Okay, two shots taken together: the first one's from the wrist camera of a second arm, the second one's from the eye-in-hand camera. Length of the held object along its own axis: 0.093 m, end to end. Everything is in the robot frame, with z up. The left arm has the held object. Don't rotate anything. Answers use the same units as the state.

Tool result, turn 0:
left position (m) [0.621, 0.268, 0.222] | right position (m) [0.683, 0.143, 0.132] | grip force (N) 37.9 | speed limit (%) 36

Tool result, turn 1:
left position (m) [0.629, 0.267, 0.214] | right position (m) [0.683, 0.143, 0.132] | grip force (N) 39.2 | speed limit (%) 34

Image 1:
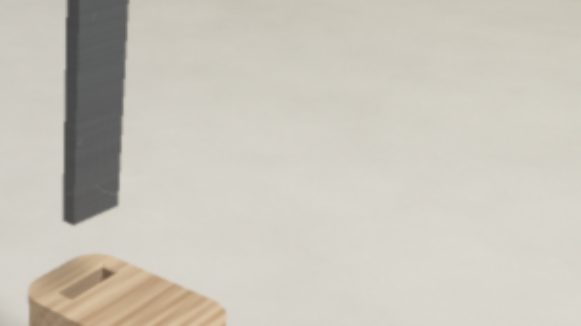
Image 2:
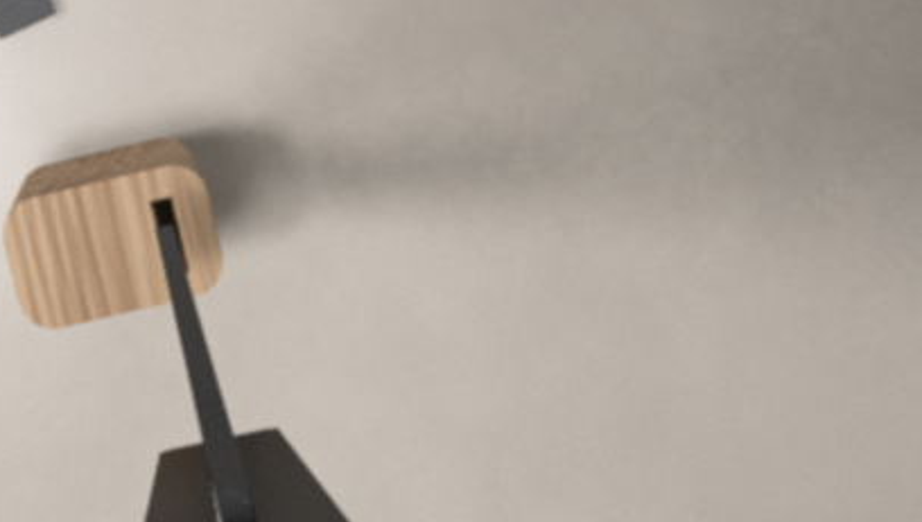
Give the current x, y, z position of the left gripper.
[0.629, 0.267, 0.214]
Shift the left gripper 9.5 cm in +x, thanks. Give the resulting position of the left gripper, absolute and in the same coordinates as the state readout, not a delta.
[0.724, 0.267, 0.214]
